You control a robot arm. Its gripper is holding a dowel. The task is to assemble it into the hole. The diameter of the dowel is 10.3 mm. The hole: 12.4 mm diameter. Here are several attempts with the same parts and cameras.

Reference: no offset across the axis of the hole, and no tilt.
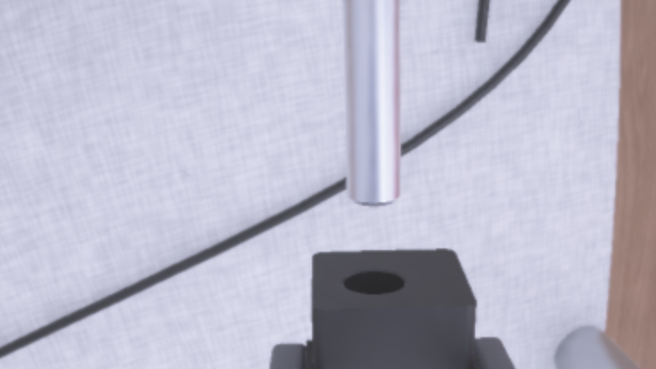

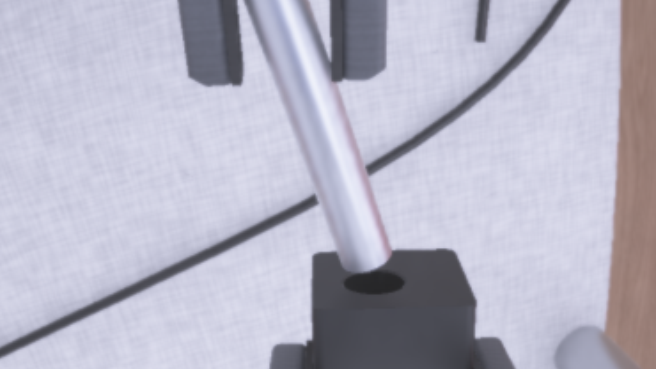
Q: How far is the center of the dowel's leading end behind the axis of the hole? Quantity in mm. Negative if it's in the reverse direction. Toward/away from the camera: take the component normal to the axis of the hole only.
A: -1.9
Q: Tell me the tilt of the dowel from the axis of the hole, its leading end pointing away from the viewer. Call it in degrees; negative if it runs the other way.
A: 12

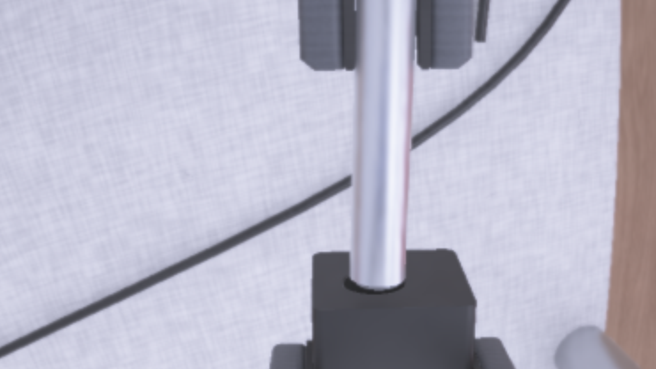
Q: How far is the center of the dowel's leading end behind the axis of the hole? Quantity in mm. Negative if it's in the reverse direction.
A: -10.0
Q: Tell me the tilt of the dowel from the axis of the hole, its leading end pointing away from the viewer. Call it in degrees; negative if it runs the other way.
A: 0

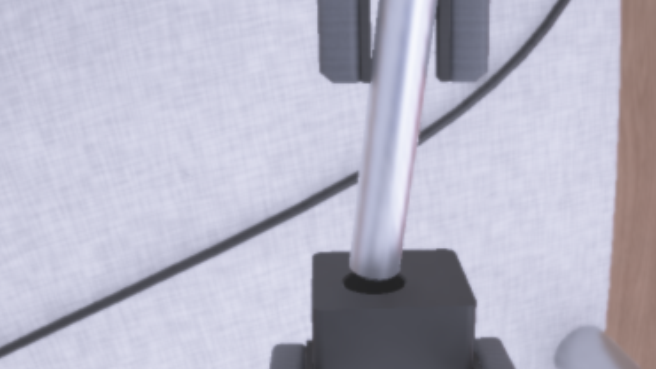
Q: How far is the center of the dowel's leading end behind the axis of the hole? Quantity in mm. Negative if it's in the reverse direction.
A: 2.6
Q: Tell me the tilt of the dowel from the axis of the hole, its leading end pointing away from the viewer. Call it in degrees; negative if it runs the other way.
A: 7

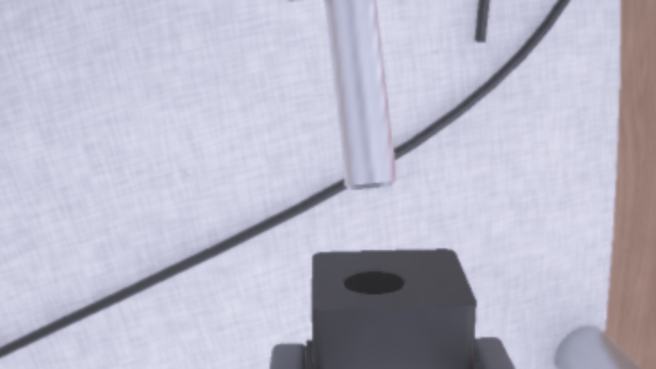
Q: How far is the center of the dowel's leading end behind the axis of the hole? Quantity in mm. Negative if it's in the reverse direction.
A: 4.6
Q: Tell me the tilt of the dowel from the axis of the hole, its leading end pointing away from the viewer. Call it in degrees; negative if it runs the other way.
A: -15

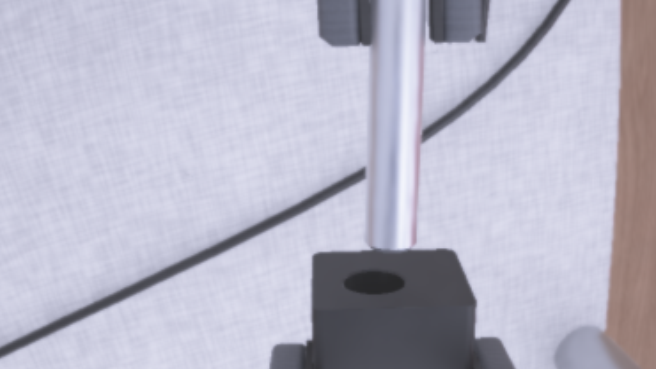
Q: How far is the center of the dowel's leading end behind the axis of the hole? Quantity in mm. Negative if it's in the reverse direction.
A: 0.2
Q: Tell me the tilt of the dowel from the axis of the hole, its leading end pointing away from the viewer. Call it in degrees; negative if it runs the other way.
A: -1

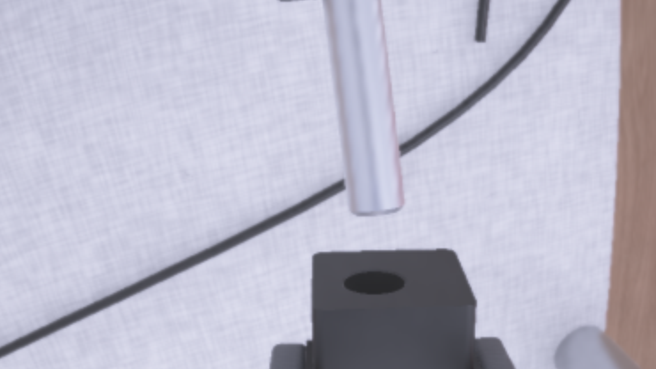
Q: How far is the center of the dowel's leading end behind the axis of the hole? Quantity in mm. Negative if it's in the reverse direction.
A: -10.8
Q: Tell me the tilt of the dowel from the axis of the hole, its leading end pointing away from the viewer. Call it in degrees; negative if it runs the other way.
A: -9
